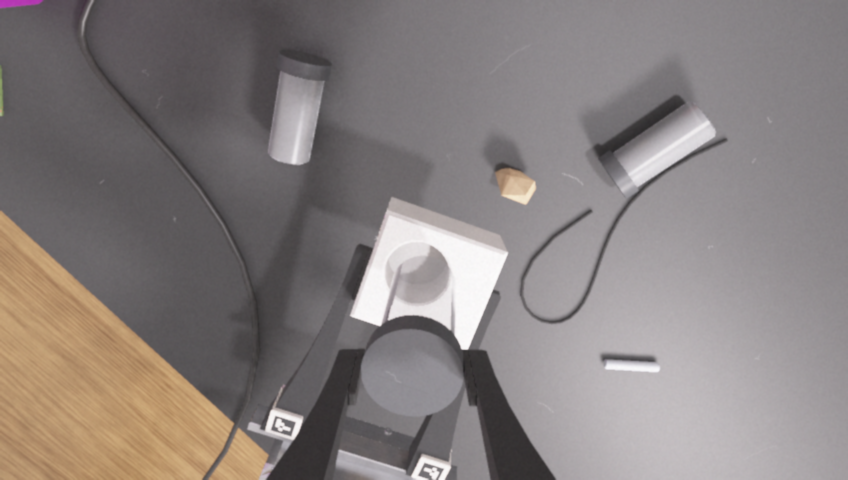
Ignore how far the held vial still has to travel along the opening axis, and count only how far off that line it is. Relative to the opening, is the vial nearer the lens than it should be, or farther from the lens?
Nearer

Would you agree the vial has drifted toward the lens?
Yes

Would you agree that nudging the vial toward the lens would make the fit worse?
Yes

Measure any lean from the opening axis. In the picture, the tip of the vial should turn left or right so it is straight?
left

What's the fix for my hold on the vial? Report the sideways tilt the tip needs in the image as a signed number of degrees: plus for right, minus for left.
-3°

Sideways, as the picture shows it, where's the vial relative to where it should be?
Too far right

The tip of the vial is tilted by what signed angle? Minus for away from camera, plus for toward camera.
+6°

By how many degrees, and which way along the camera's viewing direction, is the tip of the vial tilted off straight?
6° toward the camera

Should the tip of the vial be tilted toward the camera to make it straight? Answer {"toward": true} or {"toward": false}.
{"toward": false}
